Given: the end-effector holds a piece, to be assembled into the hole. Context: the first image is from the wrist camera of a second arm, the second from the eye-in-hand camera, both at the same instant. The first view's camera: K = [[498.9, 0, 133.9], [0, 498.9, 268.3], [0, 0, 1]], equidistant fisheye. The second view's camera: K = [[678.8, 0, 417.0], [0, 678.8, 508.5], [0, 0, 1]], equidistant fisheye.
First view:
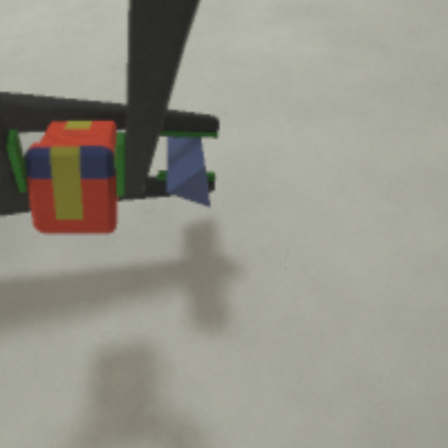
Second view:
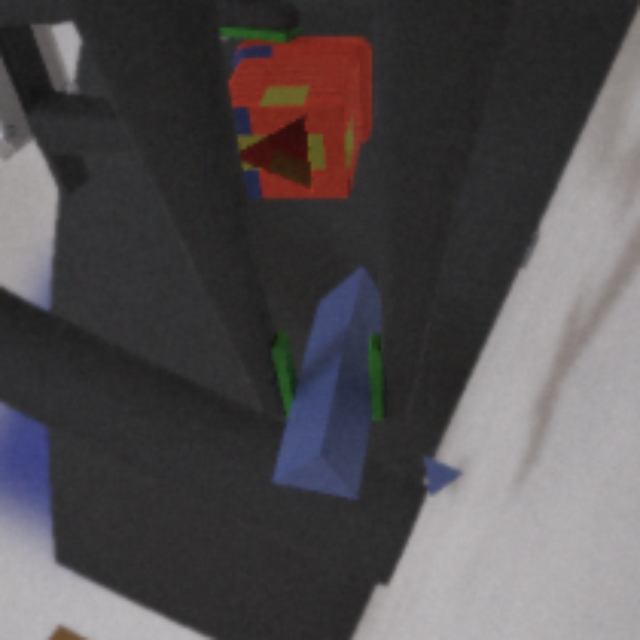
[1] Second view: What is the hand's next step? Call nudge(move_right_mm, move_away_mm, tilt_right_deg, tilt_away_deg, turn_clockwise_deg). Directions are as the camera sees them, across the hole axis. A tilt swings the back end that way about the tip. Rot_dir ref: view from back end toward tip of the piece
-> nudge(-17.0, -27.0, 4, -1, 20)
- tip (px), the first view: (194, 189)
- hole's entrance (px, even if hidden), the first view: (84, 155)
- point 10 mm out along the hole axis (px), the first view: (89, 142)
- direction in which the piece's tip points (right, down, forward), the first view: [-0.05, 0.64, -0.77]
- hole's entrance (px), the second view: (282, 155)
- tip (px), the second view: (358, 294)
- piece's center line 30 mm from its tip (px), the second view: (326, 432)
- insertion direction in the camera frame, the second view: [0.04, -0.89, 0.45]
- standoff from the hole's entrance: 0.7 mm
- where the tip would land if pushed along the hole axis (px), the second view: (358, 292)
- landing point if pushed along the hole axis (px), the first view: (194, 190)
